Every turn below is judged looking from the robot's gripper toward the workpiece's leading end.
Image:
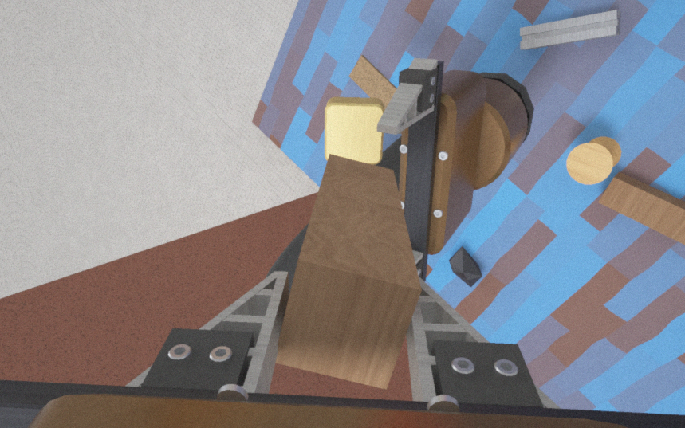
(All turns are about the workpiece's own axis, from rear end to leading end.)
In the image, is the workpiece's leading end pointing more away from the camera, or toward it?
Away

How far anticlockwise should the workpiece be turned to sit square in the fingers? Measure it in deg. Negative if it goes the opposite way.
+13
